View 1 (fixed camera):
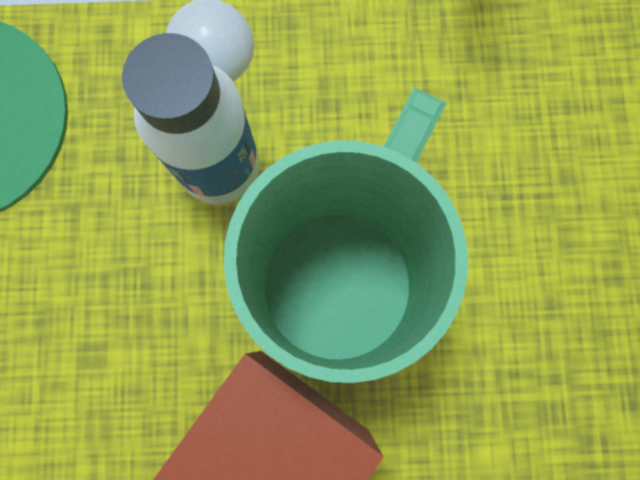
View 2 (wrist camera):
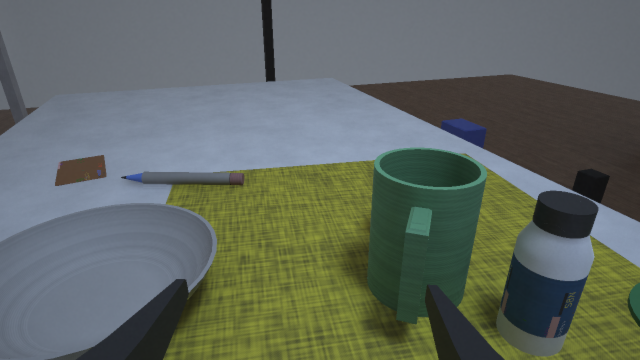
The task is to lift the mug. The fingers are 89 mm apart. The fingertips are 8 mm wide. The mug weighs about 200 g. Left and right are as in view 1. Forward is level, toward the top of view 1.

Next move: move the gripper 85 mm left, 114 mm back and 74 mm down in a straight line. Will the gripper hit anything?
Yes.
